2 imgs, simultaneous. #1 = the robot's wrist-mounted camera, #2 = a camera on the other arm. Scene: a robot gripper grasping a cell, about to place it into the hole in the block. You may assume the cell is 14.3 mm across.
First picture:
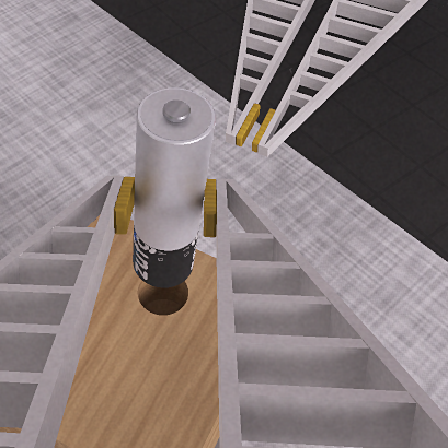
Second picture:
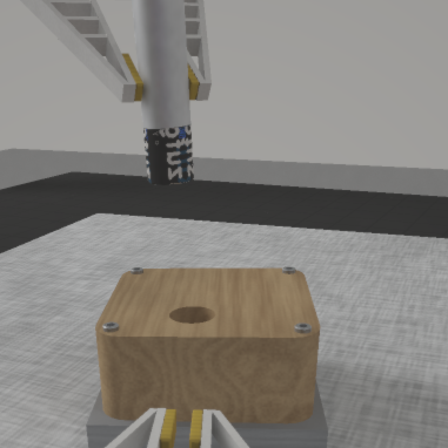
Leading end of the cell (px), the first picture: [163, 261]
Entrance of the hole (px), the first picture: [163, 292]
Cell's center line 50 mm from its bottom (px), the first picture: [176, 113]
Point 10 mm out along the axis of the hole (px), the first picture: [163, 274]
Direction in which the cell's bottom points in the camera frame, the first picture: [-0.04, 0.65, 0.76]
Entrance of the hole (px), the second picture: [192, 314]
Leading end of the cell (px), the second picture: [171, 180]
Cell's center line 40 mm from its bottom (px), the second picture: [160, 32]
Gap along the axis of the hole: 39.5 mm
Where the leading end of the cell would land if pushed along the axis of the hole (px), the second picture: [174, 301]
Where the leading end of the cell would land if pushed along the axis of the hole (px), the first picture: [162, 337]
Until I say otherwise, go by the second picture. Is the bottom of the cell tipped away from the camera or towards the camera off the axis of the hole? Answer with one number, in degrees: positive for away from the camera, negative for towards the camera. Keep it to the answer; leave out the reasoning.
1
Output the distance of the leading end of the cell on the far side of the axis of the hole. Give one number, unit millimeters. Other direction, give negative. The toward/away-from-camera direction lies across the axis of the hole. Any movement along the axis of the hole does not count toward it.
13.1
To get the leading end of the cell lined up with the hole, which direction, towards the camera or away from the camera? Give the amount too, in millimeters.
Towards, 13.1 mm
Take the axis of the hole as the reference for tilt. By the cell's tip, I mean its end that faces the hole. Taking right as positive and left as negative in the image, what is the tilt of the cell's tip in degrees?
2°
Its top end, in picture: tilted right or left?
left
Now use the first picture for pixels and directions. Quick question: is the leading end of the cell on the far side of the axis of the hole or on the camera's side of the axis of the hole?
Camera's side
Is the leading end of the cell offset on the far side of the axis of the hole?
No
